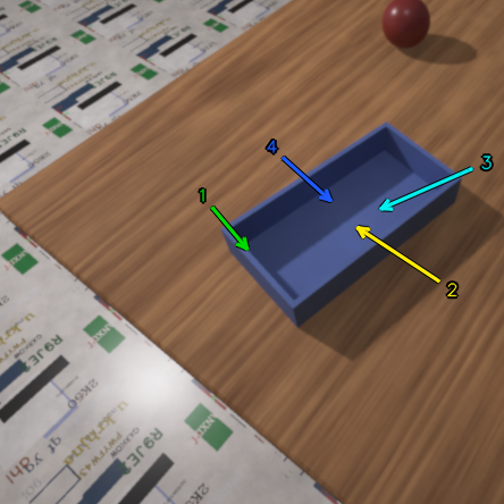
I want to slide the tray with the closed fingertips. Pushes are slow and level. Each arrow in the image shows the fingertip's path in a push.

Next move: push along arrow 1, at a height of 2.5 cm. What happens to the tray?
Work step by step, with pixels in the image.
The push goes from [212, 207] to [246, 248].
In the image, it goes mostly down.
The center of mass is at [346, 218]. Projected to the push's height, it's at [346, 206].
The push's line passes left of the center of mass.
Pushing down, left of the center of mass, turns it counterclockwise.
Answer: It slides, and turns counterclockwise by about 15° (seen from above).
